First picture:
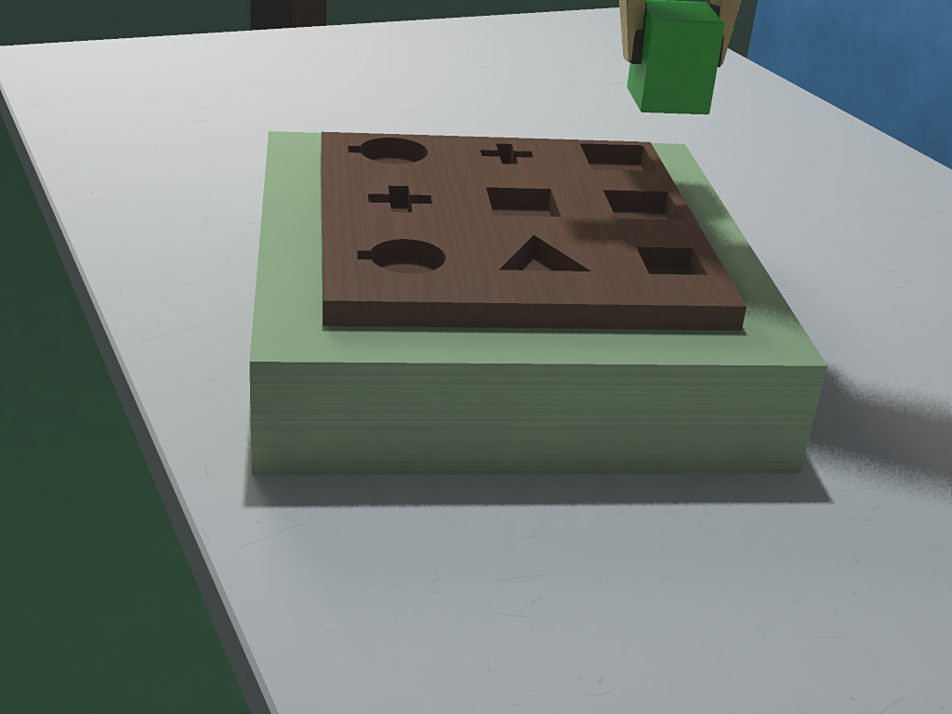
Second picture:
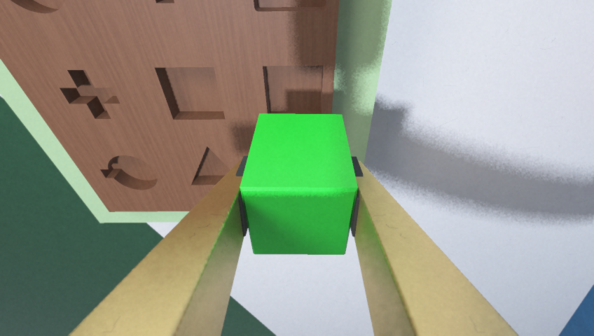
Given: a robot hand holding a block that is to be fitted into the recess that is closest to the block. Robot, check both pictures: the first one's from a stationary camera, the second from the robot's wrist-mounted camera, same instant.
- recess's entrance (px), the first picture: (642, 204)
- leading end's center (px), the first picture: (667, 101)
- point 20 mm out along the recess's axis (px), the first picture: (647, 169)
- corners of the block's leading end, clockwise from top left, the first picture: (628, 89), (691, 91), (707, 114), (641, 112)
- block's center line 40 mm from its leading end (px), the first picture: (678, 24)
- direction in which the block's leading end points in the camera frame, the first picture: [-0.07, 0.85, 0.51]
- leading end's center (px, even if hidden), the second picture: (300, 146)
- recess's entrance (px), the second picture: (293, 94)
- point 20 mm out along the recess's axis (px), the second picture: (292, 109)
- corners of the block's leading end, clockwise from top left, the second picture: (261, 114), (339, 115), (333, 173), (267, 173)
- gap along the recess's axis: 0.058 m
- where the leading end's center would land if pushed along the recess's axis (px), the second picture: (301, 94)
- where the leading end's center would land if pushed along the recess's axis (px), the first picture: (650, 204)

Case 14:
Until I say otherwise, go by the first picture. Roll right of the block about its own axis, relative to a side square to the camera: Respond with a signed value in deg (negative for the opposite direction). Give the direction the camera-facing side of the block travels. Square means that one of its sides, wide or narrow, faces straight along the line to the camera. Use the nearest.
15.4

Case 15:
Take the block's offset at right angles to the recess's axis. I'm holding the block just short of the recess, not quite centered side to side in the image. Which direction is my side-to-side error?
Rightward.

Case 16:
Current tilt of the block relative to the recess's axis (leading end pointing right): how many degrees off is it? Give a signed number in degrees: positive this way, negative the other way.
0.3

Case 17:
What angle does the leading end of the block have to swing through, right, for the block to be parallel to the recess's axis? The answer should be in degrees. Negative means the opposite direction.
-0.3

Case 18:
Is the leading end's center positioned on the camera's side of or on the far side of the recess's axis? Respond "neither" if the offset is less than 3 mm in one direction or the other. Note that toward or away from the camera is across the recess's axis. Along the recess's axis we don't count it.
neither

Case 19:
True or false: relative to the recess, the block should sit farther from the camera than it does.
False
